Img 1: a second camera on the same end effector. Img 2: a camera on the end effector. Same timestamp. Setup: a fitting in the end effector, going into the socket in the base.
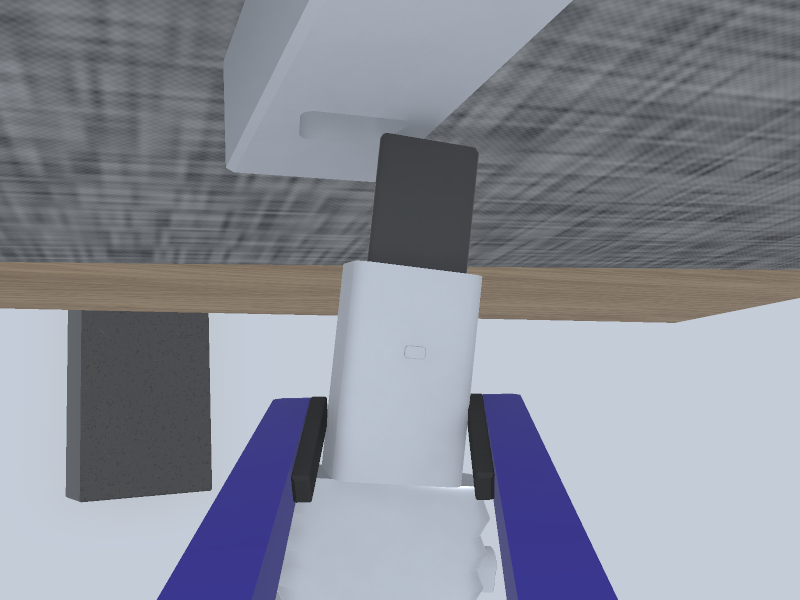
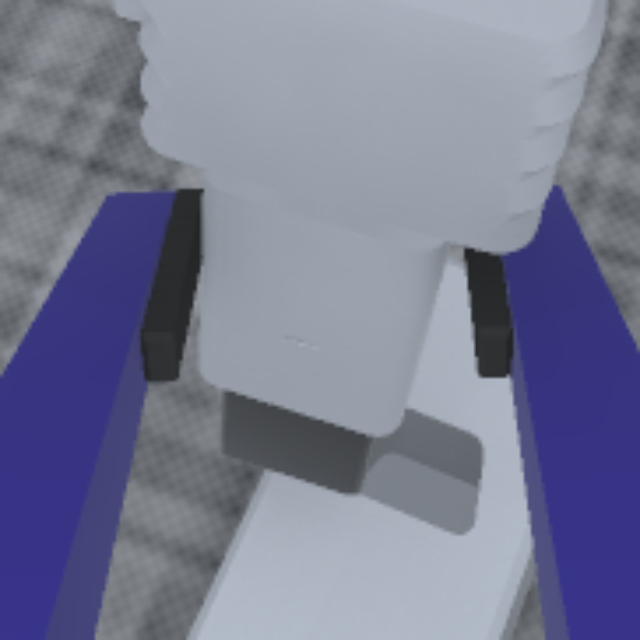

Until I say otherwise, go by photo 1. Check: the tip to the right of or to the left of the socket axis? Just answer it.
right
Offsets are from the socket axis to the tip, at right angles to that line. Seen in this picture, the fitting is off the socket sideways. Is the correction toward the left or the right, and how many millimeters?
Toward the left, 11.0 mm
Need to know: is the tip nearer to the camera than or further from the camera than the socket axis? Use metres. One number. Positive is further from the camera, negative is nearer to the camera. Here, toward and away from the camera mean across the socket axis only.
0.0014
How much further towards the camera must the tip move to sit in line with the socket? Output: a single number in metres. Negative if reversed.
0.0014
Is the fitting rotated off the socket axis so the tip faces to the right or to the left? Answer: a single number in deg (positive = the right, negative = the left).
10
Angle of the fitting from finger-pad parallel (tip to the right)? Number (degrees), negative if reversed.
7
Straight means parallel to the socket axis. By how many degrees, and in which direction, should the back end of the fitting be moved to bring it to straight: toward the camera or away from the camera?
8°, toward the camera
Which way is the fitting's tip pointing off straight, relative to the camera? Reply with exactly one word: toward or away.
toward
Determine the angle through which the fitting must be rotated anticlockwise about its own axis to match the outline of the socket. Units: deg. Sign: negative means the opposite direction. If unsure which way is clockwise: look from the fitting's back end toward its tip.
-7
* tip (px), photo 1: [424, 146]
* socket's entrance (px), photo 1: [348, 129]
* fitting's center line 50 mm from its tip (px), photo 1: [388, 484]
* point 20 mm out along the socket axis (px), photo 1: [355, 262]
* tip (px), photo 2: [300, 438]
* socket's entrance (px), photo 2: [411, 461]
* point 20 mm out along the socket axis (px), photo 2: [401, 394]
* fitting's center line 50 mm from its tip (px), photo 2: [344, 141]
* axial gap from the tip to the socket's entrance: 0.0028 m
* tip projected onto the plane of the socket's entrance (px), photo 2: [303, 447]
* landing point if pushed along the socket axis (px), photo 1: [423, 128]
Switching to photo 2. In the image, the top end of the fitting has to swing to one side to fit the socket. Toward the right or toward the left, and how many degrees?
Toward the left, 11°
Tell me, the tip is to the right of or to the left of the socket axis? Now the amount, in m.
left, 0.0103 m
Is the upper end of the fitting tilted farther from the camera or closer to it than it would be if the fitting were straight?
farther
